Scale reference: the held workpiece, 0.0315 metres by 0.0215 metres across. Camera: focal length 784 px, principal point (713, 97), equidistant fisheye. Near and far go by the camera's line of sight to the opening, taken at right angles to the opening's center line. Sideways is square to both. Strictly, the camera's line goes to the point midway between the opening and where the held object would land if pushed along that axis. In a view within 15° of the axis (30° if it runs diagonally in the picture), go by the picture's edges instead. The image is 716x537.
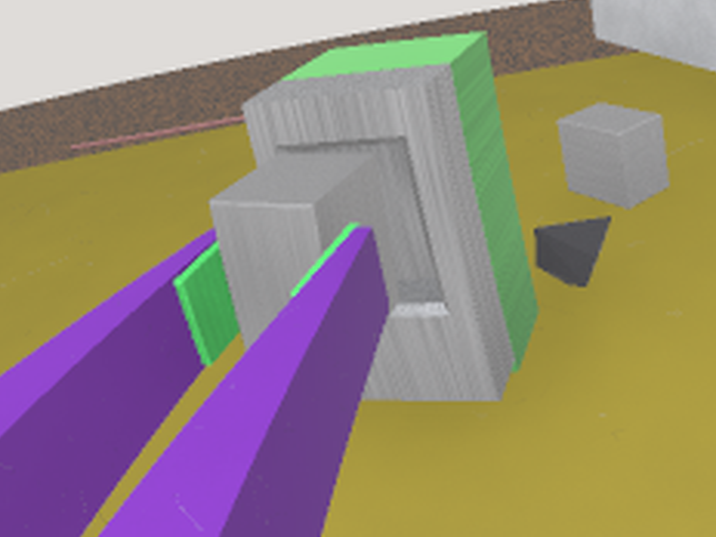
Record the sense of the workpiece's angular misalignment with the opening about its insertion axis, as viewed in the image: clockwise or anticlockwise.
clockwise

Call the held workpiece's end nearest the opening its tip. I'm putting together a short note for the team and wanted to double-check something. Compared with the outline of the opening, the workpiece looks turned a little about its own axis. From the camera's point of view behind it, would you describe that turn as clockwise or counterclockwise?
Clockwise

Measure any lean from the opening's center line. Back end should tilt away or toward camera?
away

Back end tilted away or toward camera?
toward

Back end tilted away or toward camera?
toward

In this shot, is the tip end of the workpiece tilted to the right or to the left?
It's tilted to the right.

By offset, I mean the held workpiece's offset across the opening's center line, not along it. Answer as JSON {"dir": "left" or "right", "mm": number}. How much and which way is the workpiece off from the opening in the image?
{"dir": "left", "mm": 4.0}

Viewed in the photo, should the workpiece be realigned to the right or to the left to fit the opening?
Right

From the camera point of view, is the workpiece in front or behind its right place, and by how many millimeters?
In front, 3.8 mm

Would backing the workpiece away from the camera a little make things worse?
No

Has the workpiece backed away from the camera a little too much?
No
